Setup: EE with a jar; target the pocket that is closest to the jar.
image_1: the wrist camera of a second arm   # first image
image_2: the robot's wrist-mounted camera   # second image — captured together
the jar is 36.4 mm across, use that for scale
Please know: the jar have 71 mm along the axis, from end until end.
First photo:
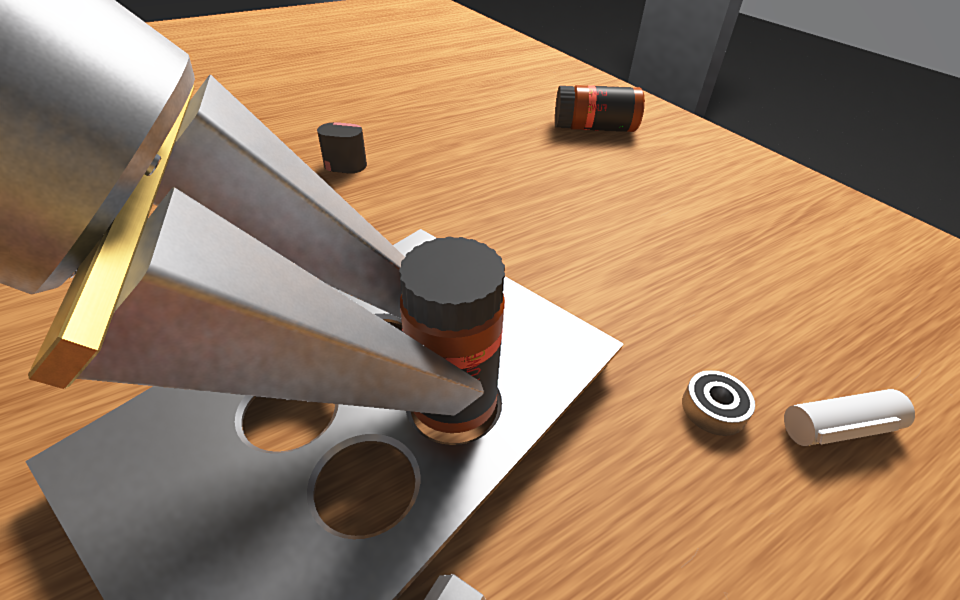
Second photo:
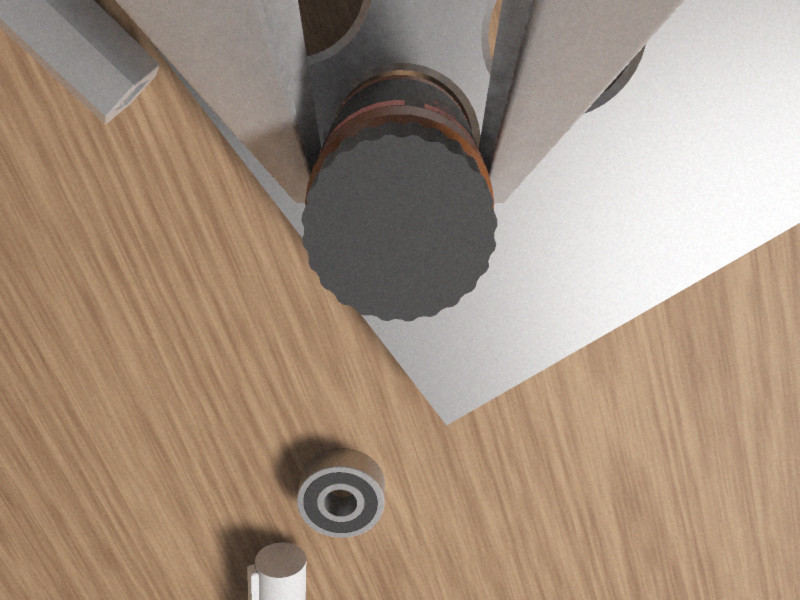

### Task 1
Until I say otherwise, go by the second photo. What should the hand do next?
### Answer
It's lined up and straight, so slide it straight in.
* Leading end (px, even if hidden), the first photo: (453, 398)
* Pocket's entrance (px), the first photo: (454, 401)
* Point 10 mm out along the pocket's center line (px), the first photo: (454, 387)
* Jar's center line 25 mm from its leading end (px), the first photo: (453, 359)
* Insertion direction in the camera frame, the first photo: [-0.03, 0.73, 0.68]
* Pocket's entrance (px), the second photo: (401, 144)
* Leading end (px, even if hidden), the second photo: (400, 146)
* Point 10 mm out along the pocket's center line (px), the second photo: (401, 153)
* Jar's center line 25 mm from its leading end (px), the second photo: (400, 169)
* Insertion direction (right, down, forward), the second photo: [0.00, -0.39, 0.92]
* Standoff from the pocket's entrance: 3.0 mm
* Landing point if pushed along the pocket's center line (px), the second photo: (400, 143)
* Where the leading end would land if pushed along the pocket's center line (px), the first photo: (453, 402)
